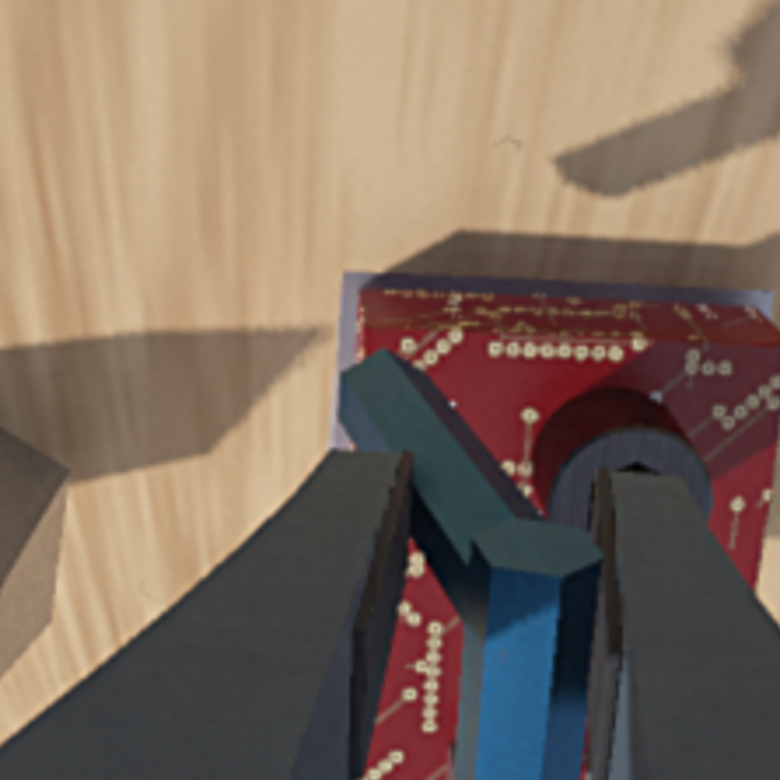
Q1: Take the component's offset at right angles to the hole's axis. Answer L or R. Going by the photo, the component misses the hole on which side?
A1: L

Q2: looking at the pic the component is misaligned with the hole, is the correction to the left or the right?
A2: to the right

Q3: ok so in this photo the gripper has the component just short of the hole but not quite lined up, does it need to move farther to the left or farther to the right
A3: farther to the right

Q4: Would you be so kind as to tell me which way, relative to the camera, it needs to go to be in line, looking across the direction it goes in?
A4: Away from the camera

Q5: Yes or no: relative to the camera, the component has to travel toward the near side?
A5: No

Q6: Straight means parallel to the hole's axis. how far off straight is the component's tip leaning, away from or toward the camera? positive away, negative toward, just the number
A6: -5.0°

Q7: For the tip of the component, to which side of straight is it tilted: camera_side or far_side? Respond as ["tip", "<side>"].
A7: ["tip", "camera_side"]

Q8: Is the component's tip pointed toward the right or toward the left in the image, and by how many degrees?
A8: Toward the left, 9.8°

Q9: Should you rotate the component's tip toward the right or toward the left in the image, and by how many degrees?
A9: Toward the right, 9.8°
